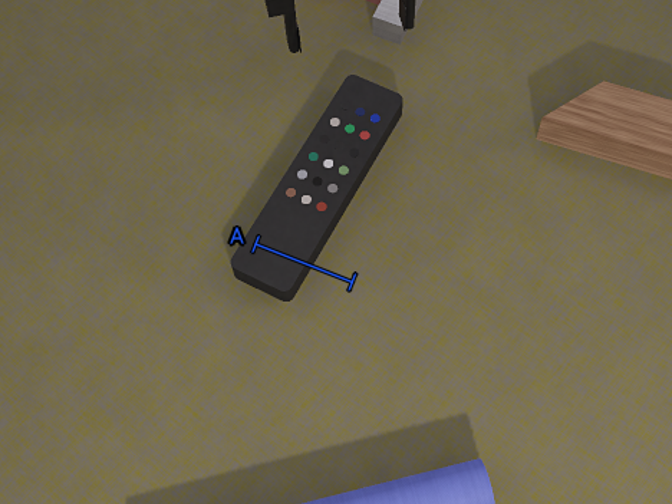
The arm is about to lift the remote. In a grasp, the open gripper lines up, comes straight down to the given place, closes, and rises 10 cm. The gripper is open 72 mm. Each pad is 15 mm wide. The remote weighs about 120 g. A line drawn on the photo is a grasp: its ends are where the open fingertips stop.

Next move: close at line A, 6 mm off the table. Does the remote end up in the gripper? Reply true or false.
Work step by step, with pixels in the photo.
Open fingertips: (255, 244) and (352, 282)
Way in: a finger hits the remote at (258, 227).
Answer: false
